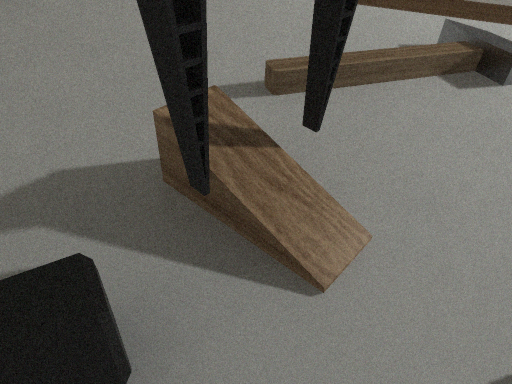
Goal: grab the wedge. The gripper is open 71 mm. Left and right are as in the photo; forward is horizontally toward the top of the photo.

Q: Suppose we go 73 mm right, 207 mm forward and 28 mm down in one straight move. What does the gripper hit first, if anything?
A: The wedge
